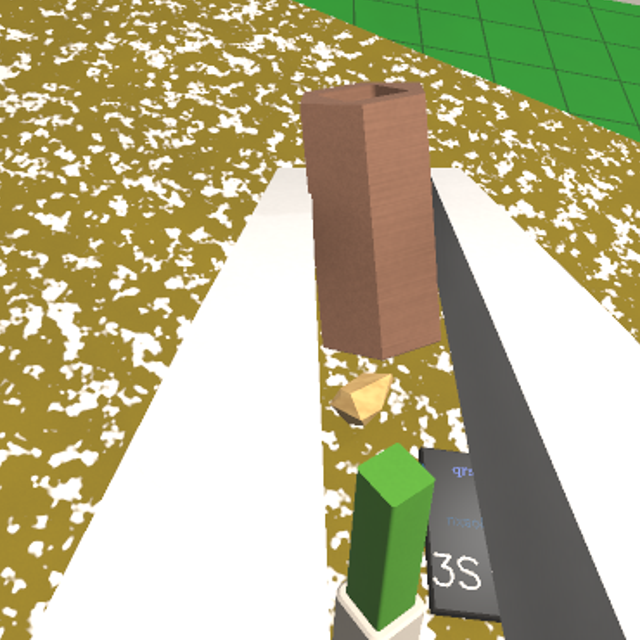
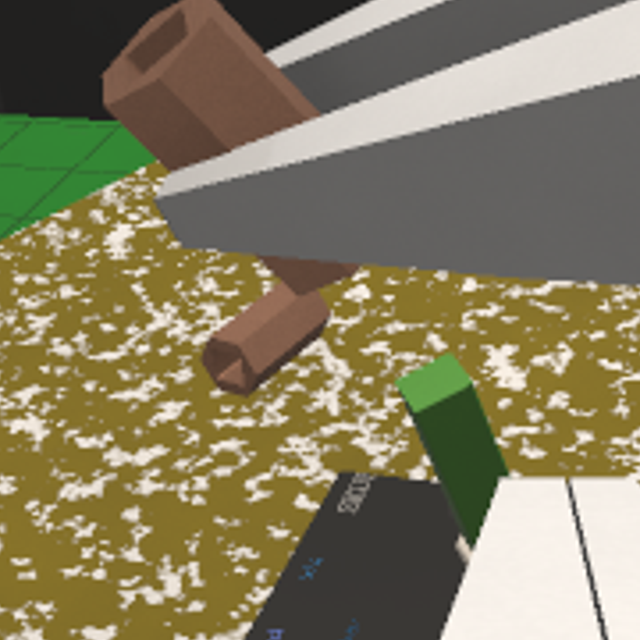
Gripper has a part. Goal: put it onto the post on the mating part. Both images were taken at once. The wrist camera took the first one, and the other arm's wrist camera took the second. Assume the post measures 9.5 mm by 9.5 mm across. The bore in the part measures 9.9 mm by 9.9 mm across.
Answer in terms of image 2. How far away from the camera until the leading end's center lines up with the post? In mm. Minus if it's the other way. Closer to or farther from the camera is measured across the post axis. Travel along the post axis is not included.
3.1
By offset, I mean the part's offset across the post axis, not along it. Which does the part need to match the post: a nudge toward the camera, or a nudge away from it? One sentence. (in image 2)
It needs a nudge away from the camera.
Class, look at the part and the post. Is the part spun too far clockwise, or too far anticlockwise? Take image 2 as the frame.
clockwise
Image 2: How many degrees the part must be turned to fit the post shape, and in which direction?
9° counterclockwise
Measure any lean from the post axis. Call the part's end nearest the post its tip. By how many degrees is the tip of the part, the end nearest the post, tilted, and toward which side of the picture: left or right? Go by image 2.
18° to the right
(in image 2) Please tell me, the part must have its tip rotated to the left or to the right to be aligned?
To the left.
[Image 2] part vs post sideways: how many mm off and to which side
3.8 mm, left
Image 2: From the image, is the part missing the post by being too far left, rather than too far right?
Yes
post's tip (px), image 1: (395, 473)
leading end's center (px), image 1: (380, 330)
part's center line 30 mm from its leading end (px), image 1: (365, 136)
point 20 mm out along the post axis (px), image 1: (406, 385)
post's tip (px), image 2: (433, 382)
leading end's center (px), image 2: (342, 241)
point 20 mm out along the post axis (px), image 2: (387, 273)
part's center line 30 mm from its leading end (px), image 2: (189, 83)
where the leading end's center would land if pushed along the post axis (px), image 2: (414, 404)
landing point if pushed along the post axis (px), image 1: (367, 464)
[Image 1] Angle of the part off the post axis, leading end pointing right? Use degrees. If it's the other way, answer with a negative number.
10
